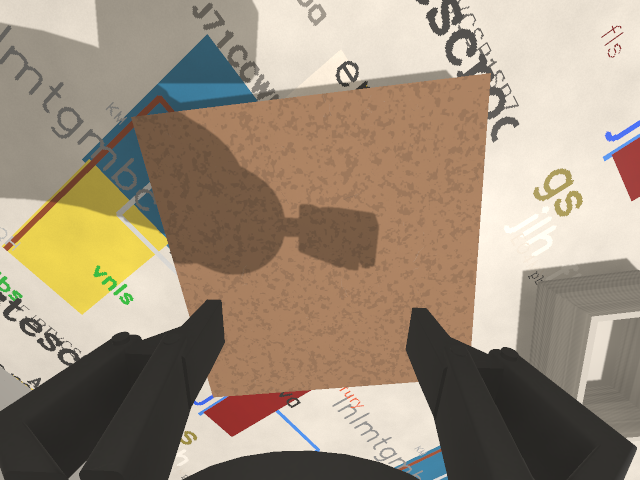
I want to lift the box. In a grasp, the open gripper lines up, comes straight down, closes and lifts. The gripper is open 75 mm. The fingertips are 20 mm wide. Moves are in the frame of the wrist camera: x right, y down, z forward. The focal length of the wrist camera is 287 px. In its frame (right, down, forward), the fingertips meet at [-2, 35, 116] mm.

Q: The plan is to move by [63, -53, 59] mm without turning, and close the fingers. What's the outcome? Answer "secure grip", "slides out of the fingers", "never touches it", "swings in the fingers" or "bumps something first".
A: bumps something first
